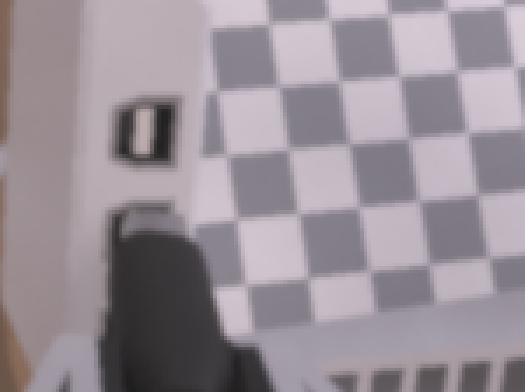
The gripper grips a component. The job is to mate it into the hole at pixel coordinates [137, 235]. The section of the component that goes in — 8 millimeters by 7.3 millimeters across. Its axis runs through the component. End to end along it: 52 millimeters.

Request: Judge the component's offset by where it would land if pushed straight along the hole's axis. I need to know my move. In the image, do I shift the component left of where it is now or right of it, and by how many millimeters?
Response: Right of it, 2.4 mm

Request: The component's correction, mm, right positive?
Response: 2.4 mm

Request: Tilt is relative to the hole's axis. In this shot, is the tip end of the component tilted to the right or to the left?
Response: It's tilted to the right.

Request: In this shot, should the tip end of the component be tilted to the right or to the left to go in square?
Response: It should be tilted to the left.

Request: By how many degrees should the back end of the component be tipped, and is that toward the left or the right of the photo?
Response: 11°, toward the right.

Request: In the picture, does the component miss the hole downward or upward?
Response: It misses upward in the picture.

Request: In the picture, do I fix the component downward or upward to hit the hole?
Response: Fix it downward in the picture.

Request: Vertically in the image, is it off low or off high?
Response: High
